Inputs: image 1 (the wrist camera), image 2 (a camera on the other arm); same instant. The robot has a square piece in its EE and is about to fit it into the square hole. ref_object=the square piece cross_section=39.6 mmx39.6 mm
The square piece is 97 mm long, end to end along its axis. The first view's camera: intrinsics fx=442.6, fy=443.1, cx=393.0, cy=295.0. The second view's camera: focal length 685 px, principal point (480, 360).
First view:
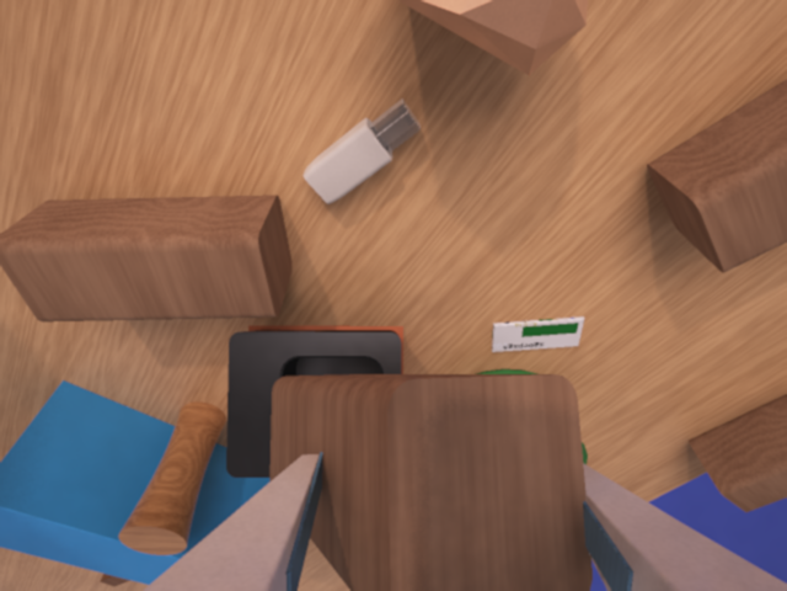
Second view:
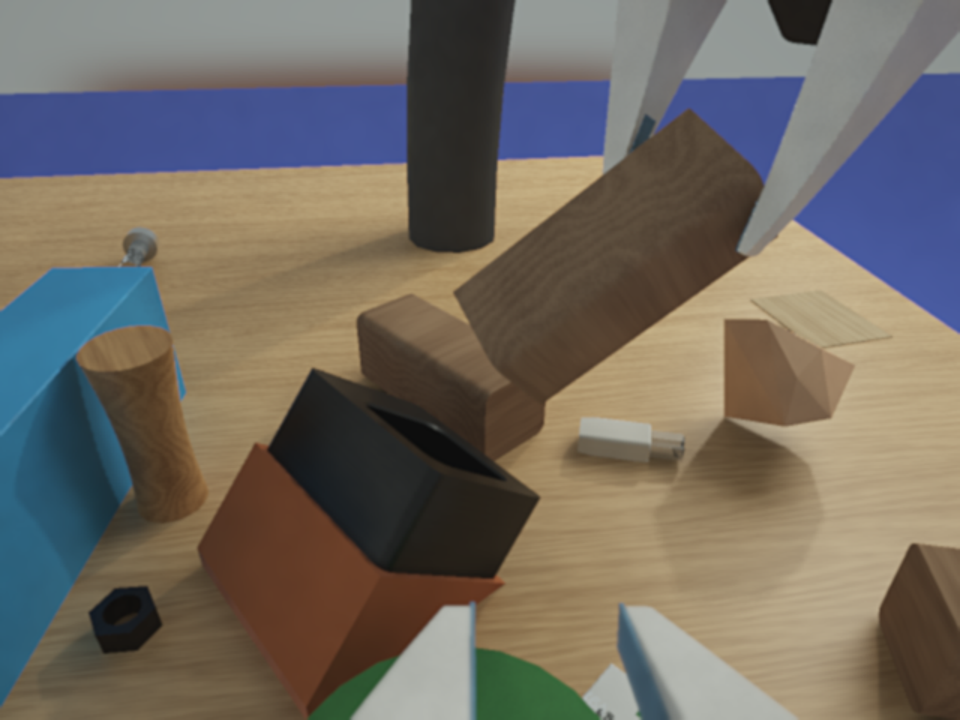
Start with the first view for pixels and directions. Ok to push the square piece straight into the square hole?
No. Tilt the square piece's rear end 24.4 degrees left and 6.6 degrees down in the image, pivoting on its tip. Shift the square piece 3.5 mm left. Then push it straight in.
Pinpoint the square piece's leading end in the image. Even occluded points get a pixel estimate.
(327, 431)
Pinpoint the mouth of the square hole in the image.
(331, 408)
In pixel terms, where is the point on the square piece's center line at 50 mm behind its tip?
(383, 453)
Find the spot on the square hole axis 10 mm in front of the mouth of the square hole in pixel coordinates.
(328, 413)
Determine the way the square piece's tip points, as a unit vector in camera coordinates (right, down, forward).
[-0.42, 0.16, 0.89]
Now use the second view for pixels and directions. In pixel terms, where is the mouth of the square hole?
(436, 441)
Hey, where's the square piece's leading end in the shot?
(498, 348)
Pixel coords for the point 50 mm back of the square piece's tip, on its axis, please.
(614, 262)
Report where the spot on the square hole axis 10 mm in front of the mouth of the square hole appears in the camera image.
(449, 417)
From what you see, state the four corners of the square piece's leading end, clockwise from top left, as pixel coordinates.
(449, 286), (502, 332), (545, 408), (493, 368)
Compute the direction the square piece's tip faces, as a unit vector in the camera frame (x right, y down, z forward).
[-0.78, 0.58, 0.21]
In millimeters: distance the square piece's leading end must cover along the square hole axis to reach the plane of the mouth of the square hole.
40.3 mm
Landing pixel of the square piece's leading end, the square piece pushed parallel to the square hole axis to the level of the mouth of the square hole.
(442, 446)
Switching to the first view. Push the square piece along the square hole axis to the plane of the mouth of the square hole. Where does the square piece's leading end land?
(339, 407)
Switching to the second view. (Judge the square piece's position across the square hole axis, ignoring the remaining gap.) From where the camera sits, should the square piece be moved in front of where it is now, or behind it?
behind
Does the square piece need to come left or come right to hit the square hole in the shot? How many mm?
Left, 2.9 mm
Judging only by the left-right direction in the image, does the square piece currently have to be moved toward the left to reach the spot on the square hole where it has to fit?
Yes
